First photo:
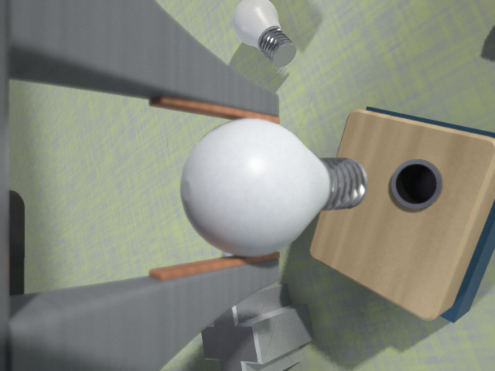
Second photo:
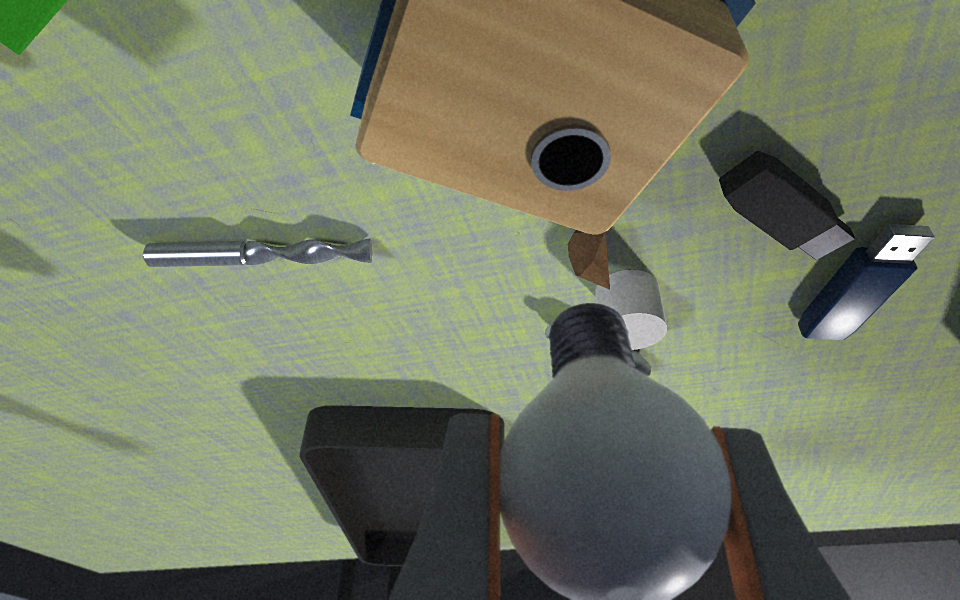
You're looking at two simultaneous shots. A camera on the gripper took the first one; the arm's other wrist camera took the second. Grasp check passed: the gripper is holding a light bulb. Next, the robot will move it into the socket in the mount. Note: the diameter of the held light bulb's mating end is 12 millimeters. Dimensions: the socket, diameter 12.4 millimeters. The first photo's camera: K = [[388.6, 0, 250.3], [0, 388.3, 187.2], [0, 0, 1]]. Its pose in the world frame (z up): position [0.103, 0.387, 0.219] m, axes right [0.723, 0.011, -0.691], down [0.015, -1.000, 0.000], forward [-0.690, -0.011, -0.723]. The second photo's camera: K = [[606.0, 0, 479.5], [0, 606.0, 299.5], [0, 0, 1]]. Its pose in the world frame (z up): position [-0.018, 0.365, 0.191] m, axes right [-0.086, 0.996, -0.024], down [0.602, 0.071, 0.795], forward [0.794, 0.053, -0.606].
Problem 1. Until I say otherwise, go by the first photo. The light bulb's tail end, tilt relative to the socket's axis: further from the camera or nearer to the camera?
Further
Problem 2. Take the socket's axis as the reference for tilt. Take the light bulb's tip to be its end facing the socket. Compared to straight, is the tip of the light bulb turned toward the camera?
Yes
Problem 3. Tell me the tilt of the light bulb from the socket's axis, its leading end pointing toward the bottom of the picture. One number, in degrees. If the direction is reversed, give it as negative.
-3
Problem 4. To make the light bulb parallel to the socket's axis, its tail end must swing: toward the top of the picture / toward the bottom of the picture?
Up
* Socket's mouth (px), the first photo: (415, 183)
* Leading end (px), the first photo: (349, 183)
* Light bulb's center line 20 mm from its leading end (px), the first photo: (280, 186)
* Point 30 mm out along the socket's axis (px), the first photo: (369, 183)
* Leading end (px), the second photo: (587, 330)
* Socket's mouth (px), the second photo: (570, 161)
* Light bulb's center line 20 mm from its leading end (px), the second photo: (602, 434)
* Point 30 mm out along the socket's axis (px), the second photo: (582, 281)
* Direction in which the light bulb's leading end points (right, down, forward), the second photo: [0.05, -0.62, 0.78]
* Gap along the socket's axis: 39.7 mm
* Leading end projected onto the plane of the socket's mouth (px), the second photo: (570, 161)
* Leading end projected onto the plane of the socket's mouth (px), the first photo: (415, 184)
